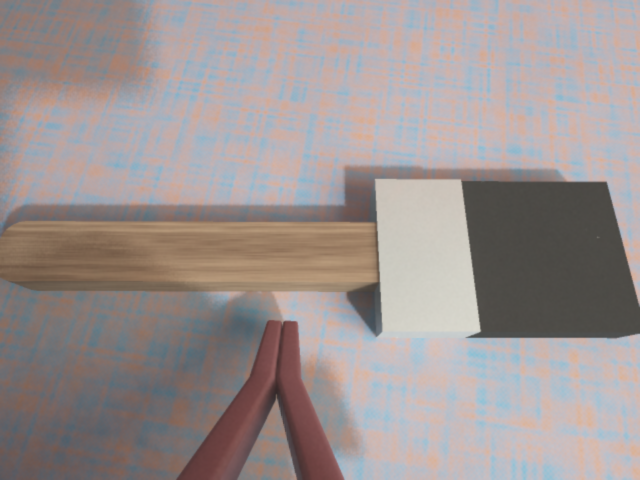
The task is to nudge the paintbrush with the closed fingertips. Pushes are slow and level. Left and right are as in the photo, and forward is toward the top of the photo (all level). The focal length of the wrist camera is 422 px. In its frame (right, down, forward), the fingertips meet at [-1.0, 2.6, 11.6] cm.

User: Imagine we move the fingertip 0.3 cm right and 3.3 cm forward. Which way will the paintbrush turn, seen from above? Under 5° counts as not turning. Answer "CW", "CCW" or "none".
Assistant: CW

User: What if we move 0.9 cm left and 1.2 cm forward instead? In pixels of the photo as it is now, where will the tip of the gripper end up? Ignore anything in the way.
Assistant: [252, 291]
